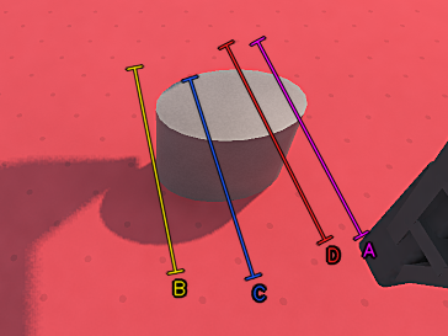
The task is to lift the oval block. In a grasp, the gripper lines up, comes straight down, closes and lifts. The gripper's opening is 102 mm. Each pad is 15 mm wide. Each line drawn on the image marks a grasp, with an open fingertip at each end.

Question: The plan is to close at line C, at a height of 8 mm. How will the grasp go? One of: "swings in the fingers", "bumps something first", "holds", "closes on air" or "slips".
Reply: holds
